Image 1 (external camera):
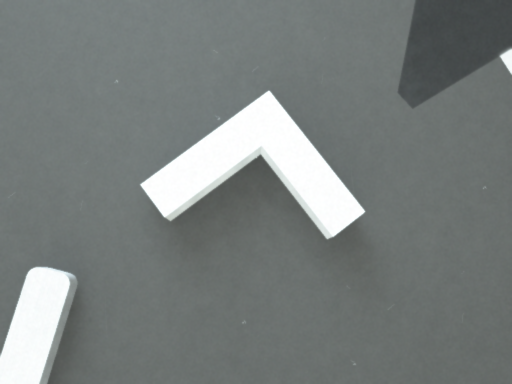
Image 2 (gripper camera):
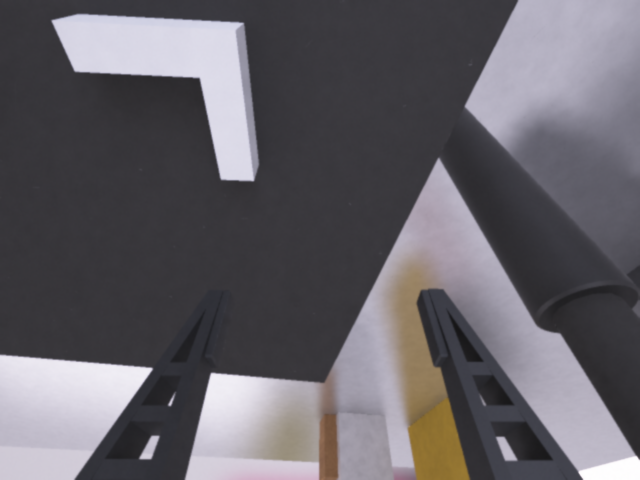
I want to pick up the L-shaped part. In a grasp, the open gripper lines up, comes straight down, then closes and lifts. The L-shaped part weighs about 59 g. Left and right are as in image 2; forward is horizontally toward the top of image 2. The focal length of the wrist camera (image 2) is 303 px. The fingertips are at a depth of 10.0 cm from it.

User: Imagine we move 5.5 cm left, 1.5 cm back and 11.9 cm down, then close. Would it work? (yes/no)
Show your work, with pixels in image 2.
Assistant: Open fingertips: (192, 160) and (285, 159)
Their height above the table: 1.2 cm
Way in: clear.
The fingers overlap it by 0.9 cm from their tips.
Width at the pads: 2.1 cm
Once gripped, the pads press on it head-on.
Weight: about 59 g
Center of mass: (194, 84), 4.7 cm horizontally from the middle of where it's gripped
The pads can hold that.
Answer: yes
